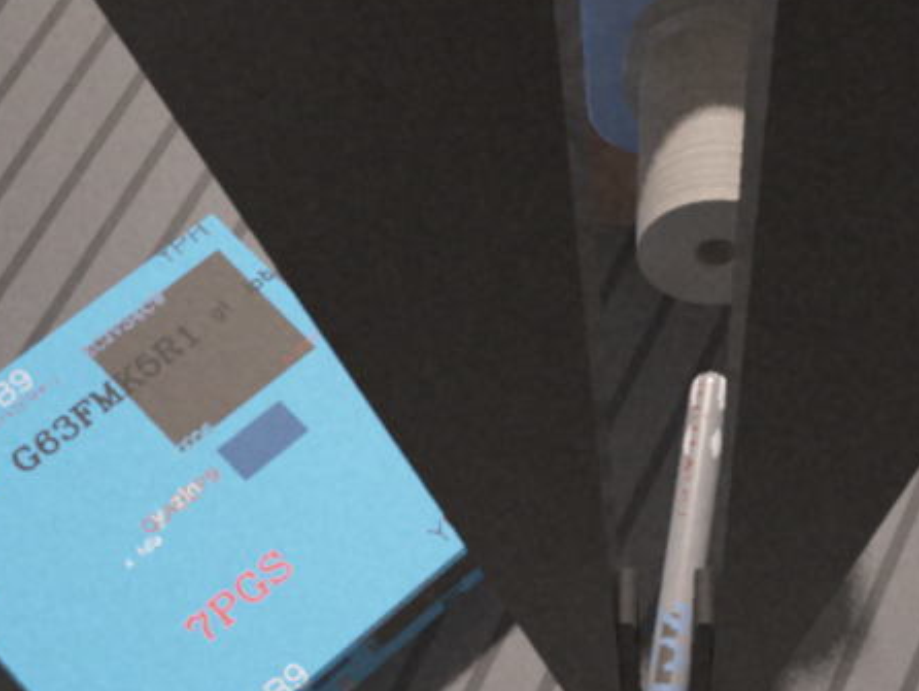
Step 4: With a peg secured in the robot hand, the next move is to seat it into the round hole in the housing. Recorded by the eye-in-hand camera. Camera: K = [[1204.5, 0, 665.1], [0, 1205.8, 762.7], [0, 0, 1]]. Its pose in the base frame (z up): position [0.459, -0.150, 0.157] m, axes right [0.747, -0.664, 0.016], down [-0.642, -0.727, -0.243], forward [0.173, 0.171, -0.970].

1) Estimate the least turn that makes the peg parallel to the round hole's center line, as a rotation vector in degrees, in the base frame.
[-1, 1, 7]
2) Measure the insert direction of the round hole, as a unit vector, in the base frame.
[0.67, 0.74, 0.00]
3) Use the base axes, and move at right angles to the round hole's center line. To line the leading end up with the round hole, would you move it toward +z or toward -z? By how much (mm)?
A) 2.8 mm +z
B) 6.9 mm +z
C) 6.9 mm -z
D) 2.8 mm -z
D
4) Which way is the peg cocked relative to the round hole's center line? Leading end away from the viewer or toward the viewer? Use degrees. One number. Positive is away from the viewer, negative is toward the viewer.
0
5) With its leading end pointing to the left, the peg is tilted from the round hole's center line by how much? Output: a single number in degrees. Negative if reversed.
-7
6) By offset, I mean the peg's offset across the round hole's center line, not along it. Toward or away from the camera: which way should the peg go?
Away from the camera
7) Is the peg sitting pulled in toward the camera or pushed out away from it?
Pulled in toward the camera, 2.9 mm.
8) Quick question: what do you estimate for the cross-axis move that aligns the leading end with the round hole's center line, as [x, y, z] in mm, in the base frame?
[0.4, -0.4, -2.8]
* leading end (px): [712, 376]
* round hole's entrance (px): [716, 255]
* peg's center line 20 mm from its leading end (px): [688, 545]
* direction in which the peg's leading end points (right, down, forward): [0.14, -0.96, 0.23]
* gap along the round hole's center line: 17.3 mm
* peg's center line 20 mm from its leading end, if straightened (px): [712, 546]
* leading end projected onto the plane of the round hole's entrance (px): [713, 238]
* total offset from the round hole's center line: 2.9 mm
